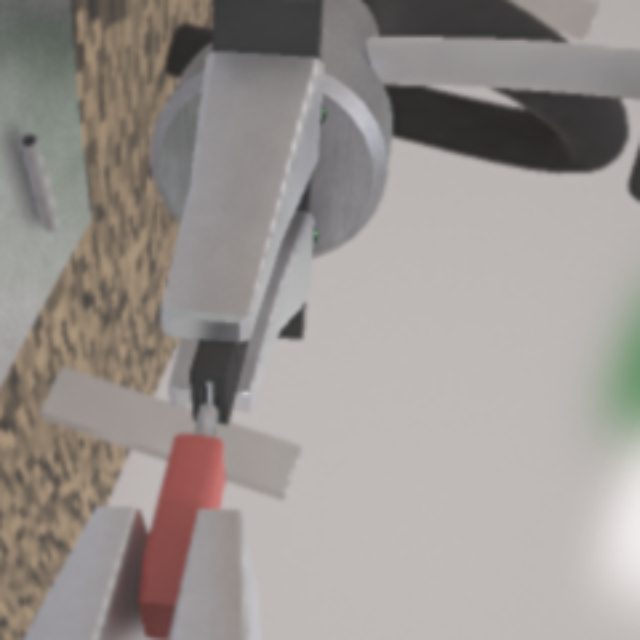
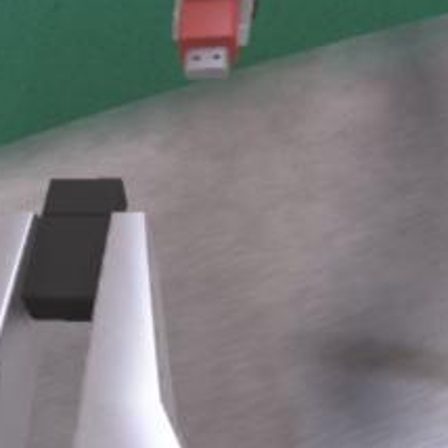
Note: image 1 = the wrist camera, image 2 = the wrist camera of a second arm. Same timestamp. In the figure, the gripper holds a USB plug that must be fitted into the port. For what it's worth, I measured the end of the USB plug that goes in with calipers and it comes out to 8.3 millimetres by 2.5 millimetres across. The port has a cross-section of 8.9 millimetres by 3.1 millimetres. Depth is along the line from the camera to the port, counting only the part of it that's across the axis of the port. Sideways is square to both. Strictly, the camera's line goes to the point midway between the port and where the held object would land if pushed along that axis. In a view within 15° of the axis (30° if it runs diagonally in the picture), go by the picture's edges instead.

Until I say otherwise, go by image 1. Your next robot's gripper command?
Swing the USB plug's tail end 2.4 degrees toward the viewer, pivoting on its leading end. Shift the USB plug 0.9 mm to the left and 19.3 mm away from the viewer. Then guide it straight in.
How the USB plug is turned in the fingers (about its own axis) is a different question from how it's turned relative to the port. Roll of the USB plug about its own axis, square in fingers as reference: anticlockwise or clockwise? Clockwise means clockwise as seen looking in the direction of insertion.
clockwise
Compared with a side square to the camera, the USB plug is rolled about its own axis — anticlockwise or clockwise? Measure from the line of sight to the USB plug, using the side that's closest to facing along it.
anticlockwise
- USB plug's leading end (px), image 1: [209, 422]
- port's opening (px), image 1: [209, 399]
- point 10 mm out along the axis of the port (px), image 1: [198, 440]
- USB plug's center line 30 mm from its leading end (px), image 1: [168, 600]
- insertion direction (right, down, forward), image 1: [0.02, -0.77, 0.63]
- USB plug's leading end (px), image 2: [206, 74]
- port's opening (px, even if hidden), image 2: [89, 190]
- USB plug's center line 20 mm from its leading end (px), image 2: [209, 12]
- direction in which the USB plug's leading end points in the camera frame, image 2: [0.04, 0.77, -0.63]
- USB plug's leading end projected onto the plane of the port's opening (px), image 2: [195, 168]
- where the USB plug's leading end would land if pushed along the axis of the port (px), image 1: [236, 319]
